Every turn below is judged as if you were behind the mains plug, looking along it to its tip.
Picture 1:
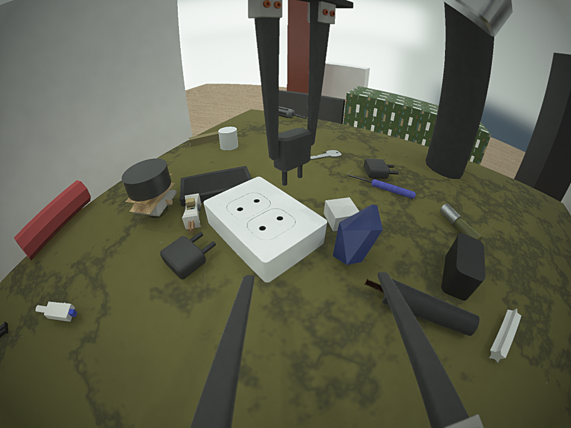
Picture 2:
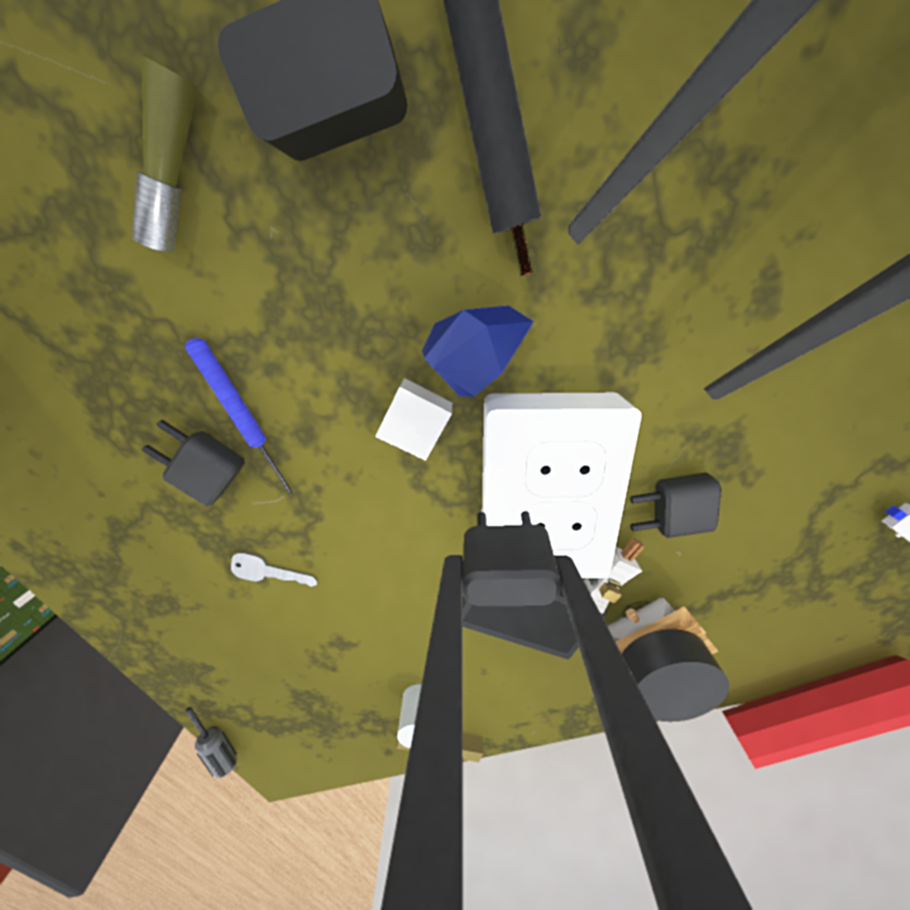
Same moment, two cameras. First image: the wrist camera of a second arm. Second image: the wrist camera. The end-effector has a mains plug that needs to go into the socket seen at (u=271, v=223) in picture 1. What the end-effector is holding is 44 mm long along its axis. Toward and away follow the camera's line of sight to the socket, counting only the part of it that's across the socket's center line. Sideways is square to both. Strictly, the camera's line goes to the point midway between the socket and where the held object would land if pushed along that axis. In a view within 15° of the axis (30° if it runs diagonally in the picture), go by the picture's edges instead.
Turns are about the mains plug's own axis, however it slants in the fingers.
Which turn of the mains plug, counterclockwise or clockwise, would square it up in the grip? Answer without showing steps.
Clockwise
